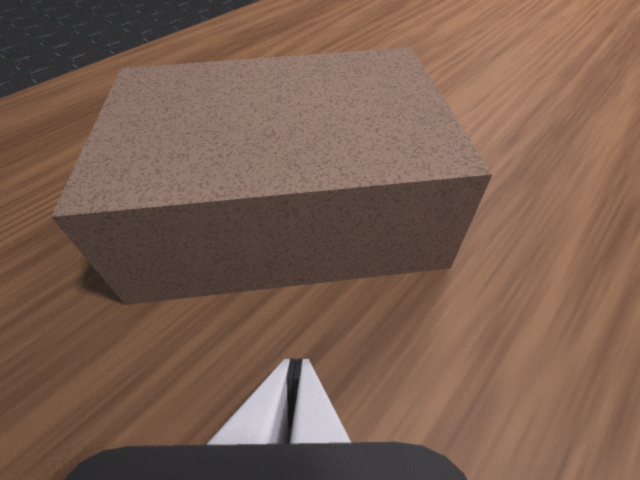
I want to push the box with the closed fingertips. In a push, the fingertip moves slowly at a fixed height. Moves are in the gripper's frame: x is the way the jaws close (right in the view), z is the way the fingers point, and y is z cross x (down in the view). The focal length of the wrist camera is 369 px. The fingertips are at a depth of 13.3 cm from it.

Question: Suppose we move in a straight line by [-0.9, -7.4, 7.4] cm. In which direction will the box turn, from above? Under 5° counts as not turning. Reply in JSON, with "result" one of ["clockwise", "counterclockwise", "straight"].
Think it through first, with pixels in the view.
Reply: The push goes from [296, 381] to [285, 186].
In the view, it goes mostly up.
The center of mass is at [280, 165]. Projected to the push's height, it's at [283, 191].
The push's line passes through the center of mass.
Pushing up, through the center of mass, slides it with almost no turn.
Answer: {"result": "straight"}

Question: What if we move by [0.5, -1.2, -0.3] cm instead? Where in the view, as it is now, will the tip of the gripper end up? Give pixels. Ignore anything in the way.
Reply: [309, 352]

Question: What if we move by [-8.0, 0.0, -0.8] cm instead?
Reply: [59, 396]

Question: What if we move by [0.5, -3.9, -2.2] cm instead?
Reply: [304, 289]

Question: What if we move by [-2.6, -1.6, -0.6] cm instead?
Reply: [217, 346]
